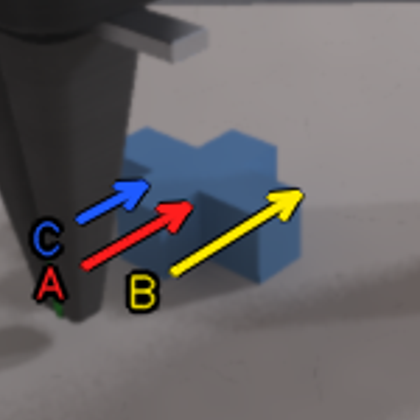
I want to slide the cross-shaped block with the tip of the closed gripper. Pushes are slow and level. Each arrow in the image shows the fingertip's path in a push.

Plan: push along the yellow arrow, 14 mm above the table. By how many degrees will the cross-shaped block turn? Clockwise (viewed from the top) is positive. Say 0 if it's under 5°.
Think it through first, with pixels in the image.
The push goes from (174, 271) to (296, 195).
In the image, it goes mostly right.
The center of mass is at (200, 201).
The push's line passes below the center of mass.
Pushing right, below the center of mass, turns it counterclockwise.
Answer: -48
